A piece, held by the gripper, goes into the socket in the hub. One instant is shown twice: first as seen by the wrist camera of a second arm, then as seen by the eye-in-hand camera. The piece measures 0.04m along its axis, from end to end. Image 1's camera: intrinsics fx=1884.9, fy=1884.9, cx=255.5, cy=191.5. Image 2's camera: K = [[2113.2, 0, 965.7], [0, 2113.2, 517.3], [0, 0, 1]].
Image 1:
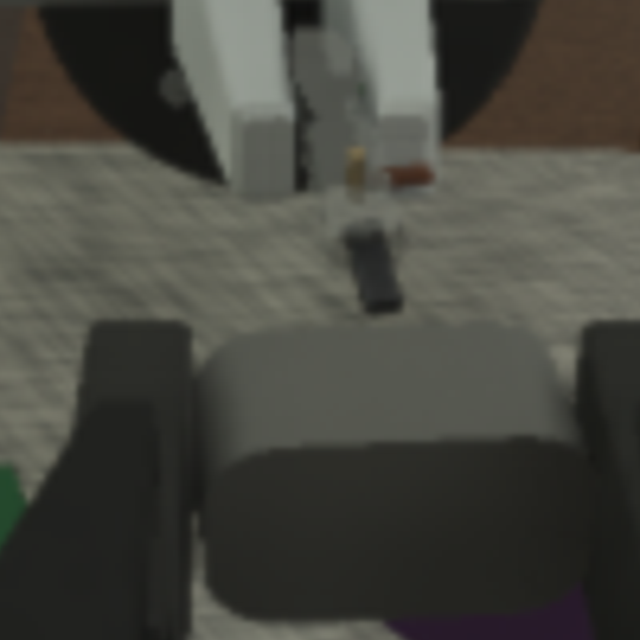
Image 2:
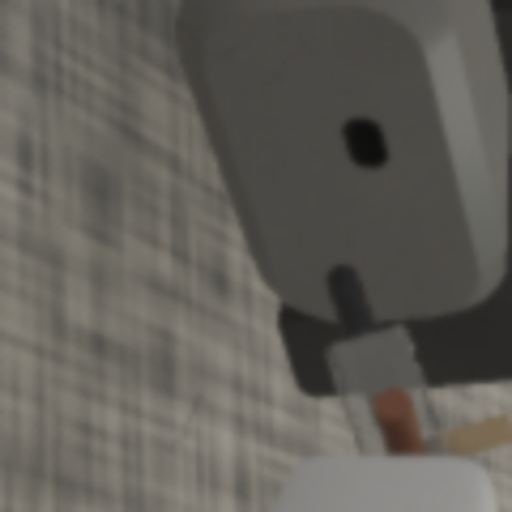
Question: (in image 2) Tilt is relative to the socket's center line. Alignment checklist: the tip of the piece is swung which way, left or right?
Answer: left

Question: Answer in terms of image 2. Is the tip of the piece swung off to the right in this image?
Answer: No.

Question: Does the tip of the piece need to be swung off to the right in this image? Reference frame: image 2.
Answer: Yes.
